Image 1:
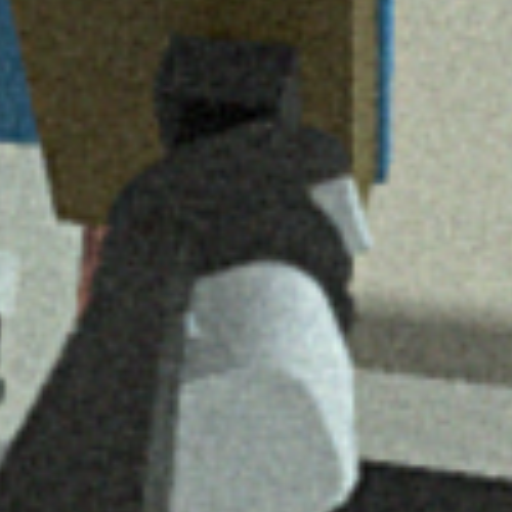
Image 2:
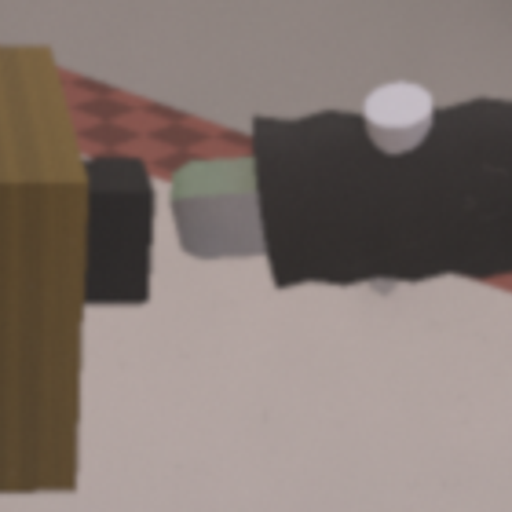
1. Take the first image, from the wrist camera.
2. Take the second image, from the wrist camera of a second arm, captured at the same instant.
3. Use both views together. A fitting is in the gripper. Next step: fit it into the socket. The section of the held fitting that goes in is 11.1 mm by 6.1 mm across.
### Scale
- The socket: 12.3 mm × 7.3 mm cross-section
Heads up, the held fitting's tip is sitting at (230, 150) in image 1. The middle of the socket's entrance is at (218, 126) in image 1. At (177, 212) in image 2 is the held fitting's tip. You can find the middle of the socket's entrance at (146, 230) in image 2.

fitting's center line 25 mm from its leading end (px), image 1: (220, 245)
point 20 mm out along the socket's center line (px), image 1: (175, 242)
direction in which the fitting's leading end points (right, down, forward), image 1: [0.00, -0.53, 0.85]
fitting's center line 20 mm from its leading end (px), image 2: (338, 201)
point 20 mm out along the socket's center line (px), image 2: (302, 228)
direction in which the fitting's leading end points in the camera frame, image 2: [-0.97, 0.04, 0.22]
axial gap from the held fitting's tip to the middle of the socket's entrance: 0.0038 m
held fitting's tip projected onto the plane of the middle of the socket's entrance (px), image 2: (147, 213)
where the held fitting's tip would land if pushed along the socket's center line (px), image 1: (238, 130)
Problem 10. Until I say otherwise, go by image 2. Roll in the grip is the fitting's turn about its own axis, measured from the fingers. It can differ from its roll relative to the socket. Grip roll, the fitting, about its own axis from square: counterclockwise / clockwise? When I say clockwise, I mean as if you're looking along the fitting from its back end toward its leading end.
counterclockwise
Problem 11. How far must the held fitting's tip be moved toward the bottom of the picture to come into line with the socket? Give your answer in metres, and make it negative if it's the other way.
0.0022
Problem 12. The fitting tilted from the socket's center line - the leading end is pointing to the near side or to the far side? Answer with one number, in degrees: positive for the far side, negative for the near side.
21
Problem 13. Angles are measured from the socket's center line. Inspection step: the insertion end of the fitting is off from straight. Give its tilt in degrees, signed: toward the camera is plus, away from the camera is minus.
-21°
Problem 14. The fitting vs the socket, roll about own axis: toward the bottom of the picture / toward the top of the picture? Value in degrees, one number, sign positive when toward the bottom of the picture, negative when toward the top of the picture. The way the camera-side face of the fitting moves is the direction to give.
19
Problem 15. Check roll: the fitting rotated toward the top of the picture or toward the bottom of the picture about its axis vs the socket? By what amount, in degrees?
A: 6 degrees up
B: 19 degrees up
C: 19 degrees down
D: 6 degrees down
C
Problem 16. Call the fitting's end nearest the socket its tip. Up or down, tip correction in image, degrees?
Up 3°
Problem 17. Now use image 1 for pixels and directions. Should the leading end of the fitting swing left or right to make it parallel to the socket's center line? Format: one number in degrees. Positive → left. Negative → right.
-5
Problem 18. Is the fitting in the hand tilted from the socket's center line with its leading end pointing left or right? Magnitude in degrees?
5 degrees left
